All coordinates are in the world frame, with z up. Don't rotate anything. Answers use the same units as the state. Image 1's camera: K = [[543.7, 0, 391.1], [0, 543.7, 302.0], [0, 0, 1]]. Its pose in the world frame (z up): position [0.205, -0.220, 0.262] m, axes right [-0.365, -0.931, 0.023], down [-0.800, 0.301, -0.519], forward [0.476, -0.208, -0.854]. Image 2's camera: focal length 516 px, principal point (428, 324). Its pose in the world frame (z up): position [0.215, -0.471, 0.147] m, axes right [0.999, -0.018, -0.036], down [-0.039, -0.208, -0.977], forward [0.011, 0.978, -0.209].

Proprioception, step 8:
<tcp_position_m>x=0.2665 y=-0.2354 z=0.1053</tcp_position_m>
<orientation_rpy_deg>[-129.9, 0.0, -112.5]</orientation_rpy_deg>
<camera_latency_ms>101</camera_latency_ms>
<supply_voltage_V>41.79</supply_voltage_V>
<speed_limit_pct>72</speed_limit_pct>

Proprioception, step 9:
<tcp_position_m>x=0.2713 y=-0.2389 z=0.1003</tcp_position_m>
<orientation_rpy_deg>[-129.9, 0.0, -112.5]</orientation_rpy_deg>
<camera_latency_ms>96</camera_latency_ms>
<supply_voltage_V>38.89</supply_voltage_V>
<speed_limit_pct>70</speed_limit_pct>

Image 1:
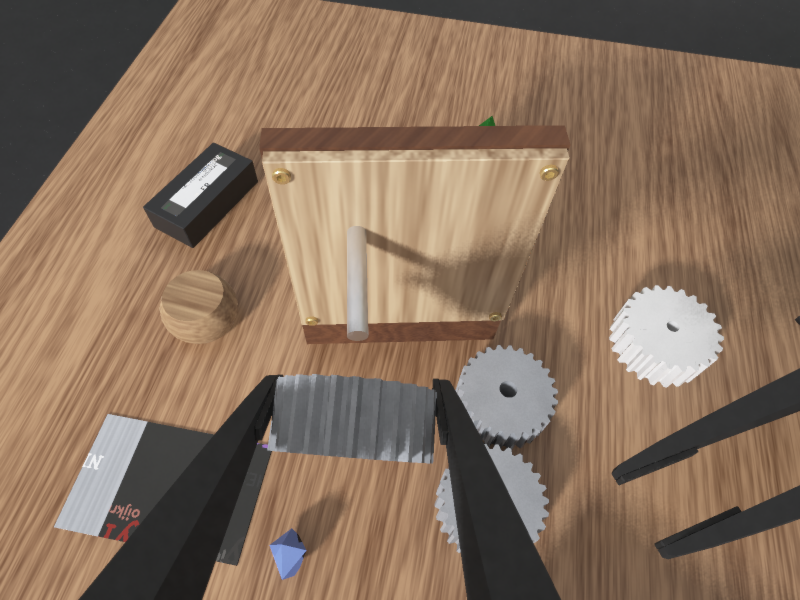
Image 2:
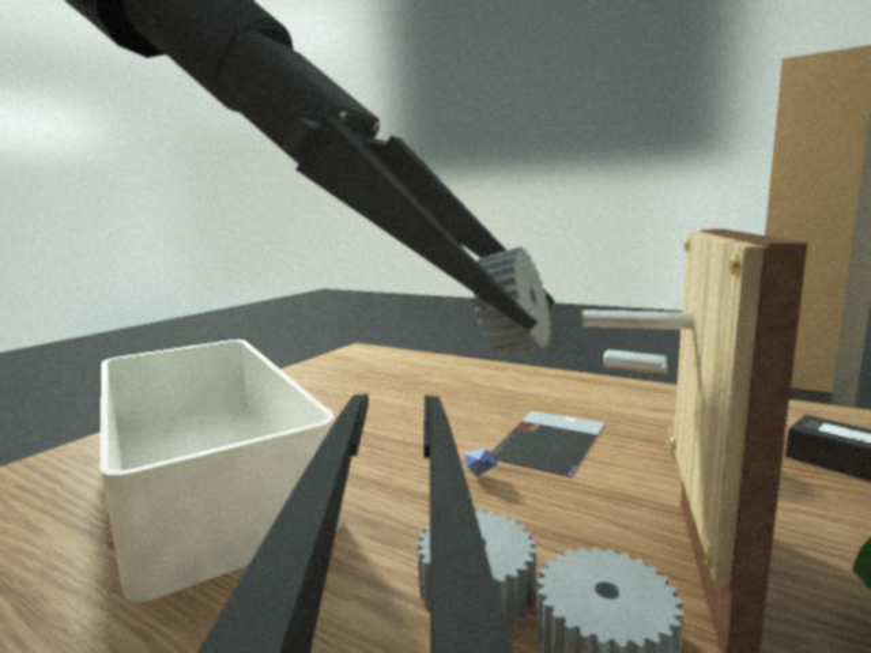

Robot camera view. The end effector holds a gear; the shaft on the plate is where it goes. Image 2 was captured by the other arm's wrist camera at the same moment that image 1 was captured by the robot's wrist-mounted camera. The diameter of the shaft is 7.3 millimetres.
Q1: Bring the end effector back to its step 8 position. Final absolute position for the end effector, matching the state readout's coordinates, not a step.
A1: x=0.2665 y=-0.2354 z=0.1053
